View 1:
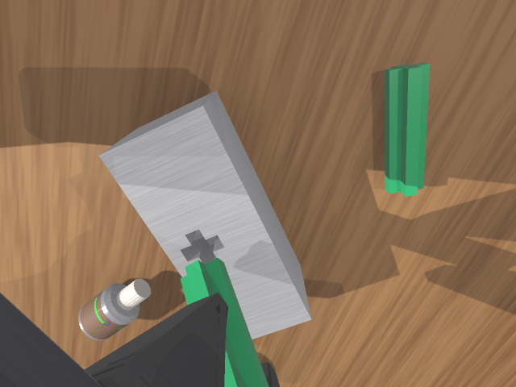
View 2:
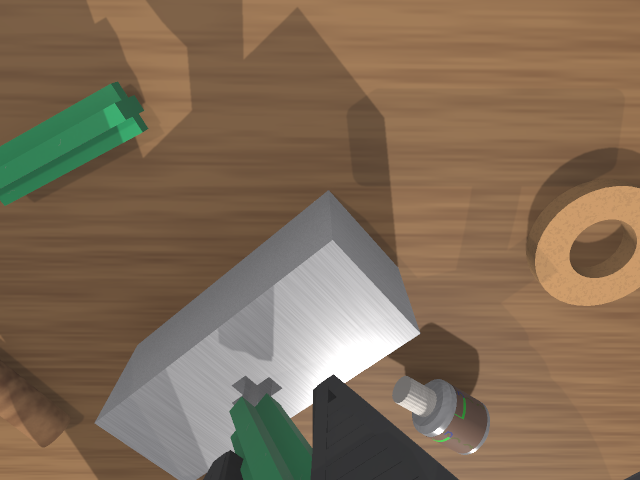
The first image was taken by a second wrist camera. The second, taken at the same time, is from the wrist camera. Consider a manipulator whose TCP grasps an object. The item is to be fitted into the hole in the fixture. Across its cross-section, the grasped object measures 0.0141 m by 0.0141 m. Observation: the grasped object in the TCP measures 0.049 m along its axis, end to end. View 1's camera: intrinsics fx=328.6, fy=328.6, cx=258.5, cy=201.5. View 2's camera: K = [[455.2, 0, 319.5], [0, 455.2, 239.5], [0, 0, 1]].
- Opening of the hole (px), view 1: (202,248)
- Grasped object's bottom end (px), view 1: (202,270)
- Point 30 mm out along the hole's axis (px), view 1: (186,310)
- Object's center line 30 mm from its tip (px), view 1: (231,363)
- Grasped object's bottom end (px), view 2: (255,420)
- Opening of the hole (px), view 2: (256,395)
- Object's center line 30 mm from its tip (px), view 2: (279,468)
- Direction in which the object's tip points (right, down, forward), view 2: [-0.30, 0.05, 0.95]
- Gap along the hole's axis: 10.6 mm
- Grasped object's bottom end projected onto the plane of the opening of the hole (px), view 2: (259,390)
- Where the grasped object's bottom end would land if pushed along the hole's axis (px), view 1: (206,252)
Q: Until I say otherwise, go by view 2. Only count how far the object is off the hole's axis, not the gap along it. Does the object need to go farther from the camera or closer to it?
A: Farther from the camera, by 2.0 mm.
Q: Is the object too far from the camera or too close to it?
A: Too close to the camera, by 2.0 mm.
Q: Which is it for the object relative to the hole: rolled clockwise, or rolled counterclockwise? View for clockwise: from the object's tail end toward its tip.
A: Counterclockwise
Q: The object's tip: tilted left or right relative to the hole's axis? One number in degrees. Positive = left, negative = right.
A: 12.0
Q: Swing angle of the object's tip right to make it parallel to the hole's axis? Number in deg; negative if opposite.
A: 12.0
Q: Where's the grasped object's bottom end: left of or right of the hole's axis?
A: Right
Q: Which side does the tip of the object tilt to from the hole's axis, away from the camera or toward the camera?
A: Away
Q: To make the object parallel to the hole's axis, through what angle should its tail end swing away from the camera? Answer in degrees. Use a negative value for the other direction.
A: 30.8
